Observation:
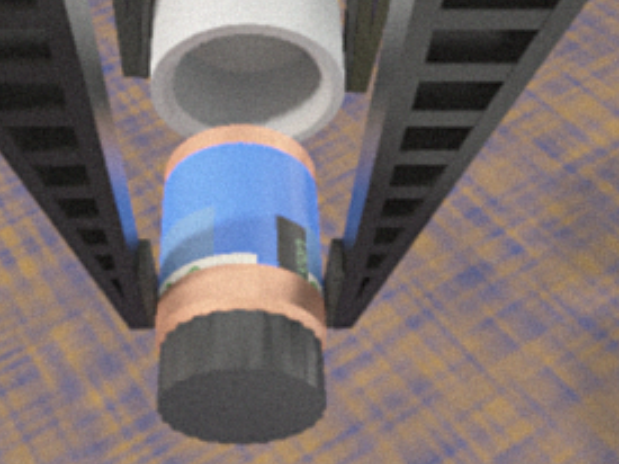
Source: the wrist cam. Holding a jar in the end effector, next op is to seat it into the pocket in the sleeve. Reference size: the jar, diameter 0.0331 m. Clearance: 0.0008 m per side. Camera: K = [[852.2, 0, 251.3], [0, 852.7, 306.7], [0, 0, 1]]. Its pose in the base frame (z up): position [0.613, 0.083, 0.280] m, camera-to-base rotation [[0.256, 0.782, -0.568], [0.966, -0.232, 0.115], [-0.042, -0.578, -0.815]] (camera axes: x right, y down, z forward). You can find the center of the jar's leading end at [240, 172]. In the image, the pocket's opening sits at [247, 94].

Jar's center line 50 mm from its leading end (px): [241, 369]
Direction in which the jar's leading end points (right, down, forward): [-0.01, -0.83, 0.55]
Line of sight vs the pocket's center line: 51°
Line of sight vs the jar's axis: 47°
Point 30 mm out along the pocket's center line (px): [248, 206]
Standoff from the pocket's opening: 19.1 mm
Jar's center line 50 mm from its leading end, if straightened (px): [241, 385]
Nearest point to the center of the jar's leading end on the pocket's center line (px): [248, 163]
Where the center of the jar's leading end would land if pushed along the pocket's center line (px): [240, 104]
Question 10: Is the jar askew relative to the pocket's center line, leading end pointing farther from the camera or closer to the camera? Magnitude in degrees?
Farther, 8°
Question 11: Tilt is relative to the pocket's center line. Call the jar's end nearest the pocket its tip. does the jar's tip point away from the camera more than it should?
yes
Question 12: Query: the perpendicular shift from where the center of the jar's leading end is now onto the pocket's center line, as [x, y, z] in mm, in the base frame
[1.0, 1.7, 3.3]
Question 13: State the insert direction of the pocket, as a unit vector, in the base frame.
[-0.95, 0.25, 0.17]
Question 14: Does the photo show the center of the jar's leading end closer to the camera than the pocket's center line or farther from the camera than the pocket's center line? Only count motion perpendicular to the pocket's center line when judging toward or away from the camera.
Farther
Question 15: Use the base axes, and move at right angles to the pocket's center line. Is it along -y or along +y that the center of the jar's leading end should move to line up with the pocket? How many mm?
+y, 1.7 mm
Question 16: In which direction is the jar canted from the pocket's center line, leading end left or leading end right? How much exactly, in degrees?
0°
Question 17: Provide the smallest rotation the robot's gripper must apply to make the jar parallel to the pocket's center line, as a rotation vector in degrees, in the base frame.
[2, 8, 0]
